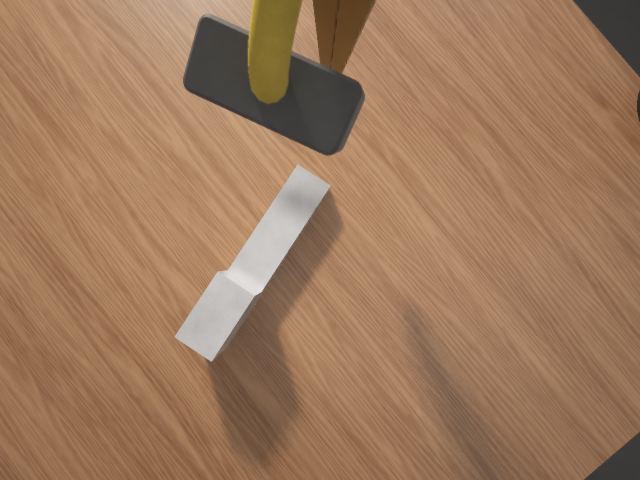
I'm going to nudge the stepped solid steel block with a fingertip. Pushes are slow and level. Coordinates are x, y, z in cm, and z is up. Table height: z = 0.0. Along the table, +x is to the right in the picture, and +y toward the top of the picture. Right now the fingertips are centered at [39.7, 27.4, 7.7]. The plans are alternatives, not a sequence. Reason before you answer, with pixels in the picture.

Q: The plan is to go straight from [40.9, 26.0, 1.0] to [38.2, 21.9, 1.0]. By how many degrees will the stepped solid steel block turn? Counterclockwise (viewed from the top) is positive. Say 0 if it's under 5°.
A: Center of mass: [246, 277]
Path: [343, 132] to [311, 182]
The line of the push goes through the center of mass.
That leaves almost no lever to turn it.
Answer: 0

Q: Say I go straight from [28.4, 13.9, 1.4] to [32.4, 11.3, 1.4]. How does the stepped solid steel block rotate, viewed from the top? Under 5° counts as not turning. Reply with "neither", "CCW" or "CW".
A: Center of mass: [246, 277]
Path: [189, 280] to [238, 312]
Looking along the push, its line passes 2.7 cm right of the center of mass.
Pushing on the right turns it counterclockwise.
Answer: CCW

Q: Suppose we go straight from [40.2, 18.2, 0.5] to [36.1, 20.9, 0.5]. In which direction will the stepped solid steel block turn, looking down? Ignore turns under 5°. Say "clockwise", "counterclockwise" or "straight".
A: Center of mass: [246, 277]
Path: [335, 227] to [285, 195]
Looking along the push, its line passes 7.3 cm right of the center of mass.
Pushing on the right turns it counterclockwise.
Answer: counterclockwise
